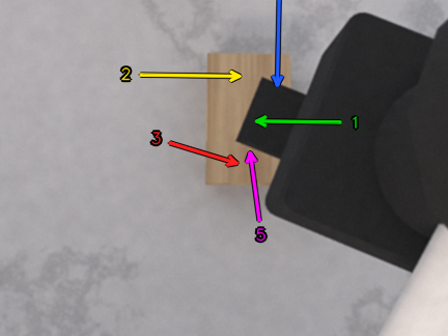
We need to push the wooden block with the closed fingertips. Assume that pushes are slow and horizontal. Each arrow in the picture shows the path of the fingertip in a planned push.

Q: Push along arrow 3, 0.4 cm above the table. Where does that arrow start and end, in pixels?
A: From [170, 143] to [236, 163]

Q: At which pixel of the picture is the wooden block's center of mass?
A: [246, 121]

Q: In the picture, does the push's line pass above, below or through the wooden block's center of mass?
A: Below it

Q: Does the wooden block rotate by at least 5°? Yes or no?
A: Yes
